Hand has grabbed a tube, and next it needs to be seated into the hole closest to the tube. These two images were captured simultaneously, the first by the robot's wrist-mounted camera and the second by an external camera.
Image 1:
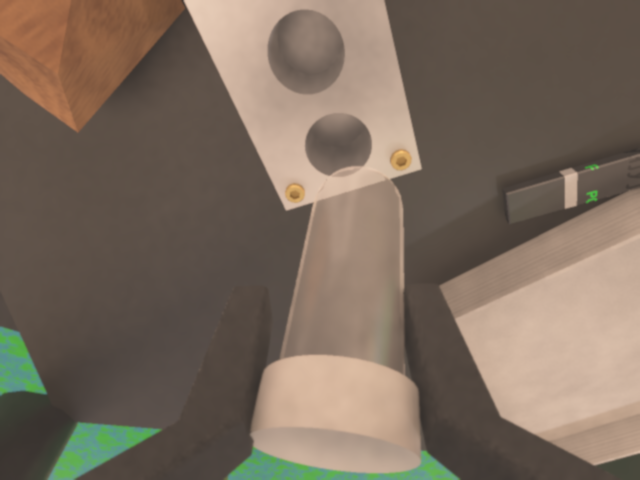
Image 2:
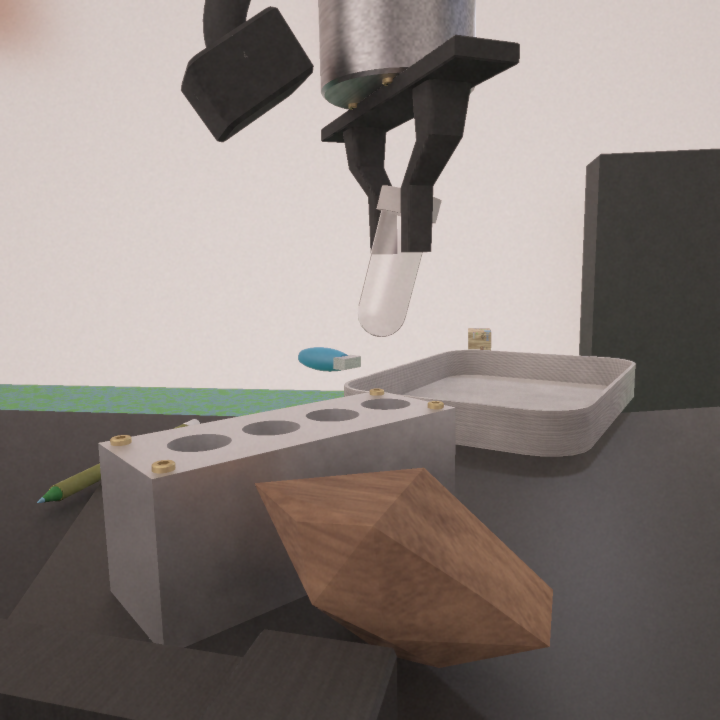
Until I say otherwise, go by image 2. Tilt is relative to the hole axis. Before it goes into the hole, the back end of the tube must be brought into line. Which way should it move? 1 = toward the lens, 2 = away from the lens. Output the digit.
2

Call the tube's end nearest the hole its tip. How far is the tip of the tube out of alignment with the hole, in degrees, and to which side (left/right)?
15 degrees, left

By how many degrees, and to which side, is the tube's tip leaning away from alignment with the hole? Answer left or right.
15 degrees, left

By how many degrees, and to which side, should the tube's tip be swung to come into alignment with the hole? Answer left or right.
15 degrees, right

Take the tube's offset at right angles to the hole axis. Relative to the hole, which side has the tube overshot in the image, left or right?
Left

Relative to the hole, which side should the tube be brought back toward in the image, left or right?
Right

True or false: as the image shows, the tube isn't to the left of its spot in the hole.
False

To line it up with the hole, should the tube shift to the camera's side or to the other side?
the camera's side
